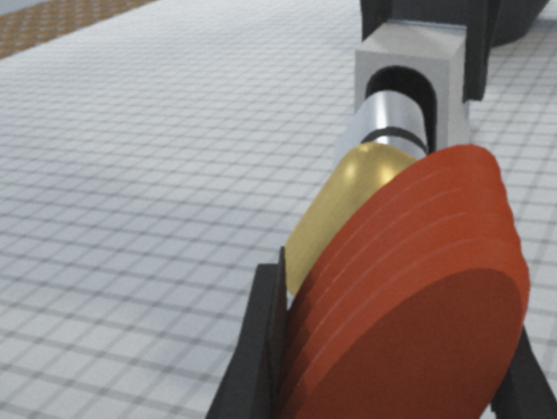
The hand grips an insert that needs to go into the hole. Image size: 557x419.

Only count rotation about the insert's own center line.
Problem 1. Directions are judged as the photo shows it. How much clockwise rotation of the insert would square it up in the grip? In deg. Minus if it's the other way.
-32
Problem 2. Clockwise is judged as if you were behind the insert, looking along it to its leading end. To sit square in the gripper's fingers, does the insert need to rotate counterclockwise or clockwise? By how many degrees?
32° counterclockwise
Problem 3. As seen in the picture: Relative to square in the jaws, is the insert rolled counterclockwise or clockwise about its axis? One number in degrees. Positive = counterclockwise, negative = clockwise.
-32
